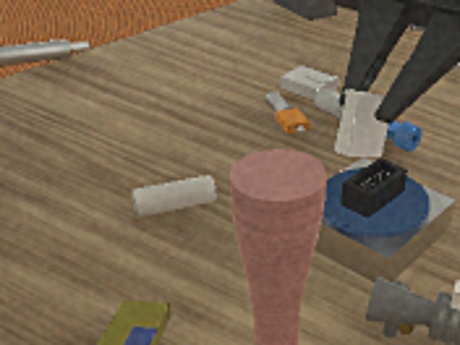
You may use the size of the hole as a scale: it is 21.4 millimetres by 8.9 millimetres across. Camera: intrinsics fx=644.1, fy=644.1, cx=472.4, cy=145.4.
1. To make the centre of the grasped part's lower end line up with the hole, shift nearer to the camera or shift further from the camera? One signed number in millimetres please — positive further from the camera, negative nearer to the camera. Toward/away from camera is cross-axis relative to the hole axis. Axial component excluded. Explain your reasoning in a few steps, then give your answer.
Bottom at (358, 154), hole at (376, 175)
Gap along the axis ≈ 4.3 mm
Pushed straight in, it lands at (357, 162)
Its miss has a component of 11.3 px further from the camera
Scale that way ≈ 1.28 px/mm
Offset = 11.3 / 1.28 = 8.8 mm
=> -8.8
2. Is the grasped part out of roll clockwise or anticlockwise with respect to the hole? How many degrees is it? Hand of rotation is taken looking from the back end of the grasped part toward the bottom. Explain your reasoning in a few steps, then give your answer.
Across its bottom, its midline runs from (351, 151) to (364, 157)
Matched to the hole, that would run from (349, 151) to (366, 157)
So it's rolled about 12° clockwise
=> clockwise, 12 degrees
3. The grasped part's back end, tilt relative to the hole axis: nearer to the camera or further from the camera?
further
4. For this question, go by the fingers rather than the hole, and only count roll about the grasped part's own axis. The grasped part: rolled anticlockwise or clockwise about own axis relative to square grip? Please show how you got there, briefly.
Across its bottom, its midline runs from (351, 151) to (364, 157)
Square in the fingers, that would run from (350, 151) to (366, 157)
So it's rolled about 12° clockwise
=> clockwise
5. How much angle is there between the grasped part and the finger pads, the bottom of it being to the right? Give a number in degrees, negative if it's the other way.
1
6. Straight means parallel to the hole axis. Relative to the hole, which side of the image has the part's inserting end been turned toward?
Left
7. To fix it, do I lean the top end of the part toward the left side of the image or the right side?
Left side
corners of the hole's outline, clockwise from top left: (351, 182), (382, 161), (399, 169), (369, 190)
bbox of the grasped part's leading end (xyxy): [333, 150, 381, 157]
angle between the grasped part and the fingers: 31 degrees
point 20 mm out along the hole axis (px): (380, 135)
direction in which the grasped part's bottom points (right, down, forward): [-0.24, 0.96, 0.12]
